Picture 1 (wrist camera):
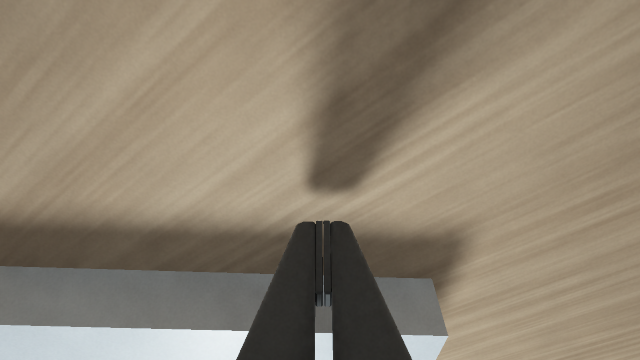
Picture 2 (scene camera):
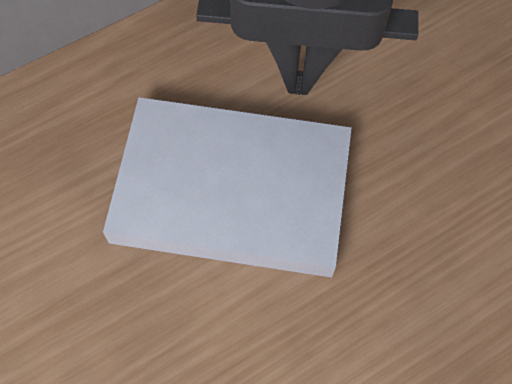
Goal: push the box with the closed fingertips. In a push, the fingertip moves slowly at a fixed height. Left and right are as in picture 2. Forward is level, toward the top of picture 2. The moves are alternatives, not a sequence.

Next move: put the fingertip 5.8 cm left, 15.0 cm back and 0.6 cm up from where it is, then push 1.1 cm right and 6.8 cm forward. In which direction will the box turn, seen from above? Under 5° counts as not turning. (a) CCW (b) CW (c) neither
c

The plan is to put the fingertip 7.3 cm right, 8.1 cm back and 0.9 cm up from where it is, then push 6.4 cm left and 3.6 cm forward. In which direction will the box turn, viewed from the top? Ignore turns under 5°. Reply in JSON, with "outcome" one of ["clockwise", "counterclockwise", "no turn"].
{"outcome": "counterclockwise"}

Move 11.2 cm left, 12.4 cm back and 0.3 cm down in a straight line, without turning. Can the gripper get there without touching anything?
No

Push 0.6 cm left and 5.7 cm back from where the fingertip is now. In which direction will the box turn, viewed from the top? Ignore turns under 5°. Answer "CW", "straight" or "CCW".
CW

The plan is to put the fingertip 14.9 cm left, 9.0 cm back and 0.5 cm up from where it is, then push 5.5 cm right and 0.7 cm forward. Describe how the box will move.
It slides along with almost no turn.

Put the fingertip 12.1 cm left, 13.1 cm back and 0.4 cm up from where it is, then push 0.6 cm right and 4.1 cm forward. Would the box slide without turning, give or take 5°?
No.

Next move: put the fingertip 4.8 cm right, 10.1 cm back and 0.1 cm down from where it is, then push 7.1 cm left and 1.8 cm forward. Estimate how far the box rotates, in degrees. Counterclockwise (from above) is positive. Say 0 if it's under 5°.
0

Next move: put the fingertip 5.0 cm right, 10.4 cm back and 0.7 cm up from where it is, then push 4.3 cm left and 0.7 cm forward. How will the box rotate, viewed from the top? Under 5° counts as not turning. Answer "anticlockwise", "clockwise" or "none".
none

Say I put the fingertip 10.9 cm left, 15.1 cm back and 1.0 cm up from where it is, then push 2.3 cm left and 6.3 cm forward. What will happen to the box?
It slides, and turns clockwise by about 15° (seen from above).

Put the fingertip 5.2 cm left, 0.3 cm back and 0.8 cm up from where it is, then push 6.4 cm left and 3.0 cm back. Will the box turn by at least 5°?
Yes.

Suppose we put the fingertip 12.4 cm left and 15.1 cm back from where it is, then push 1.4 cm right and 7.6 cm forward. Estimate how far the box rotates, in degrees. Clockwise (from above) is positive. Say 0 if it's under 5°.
23

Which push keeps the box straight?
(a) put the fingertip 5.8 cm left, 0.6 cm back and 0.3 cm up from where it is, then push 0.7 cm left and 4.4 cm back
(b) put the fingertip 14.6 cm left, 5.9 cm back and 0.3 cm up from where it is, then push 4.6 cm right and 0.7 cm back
(b)

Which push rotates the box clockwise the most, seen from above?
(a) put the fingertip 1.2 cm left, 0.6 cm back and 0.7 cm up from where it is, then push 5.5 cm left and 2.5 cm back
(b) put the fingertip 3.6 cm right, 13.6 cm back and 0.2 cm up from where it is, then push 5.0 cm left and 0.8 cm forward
(b)

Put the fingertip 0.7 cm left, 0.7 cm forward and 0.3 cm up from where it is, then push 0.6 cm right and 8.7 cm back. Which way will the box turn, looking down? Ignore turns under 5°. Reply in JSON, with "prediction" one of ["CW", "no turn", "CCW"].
{"prediction": "CW"}

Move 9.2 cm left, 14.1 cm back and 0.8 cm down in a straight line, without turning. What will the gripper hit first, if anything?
The box

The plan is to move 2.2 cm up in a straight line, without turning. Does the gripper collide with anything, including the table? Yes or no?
No
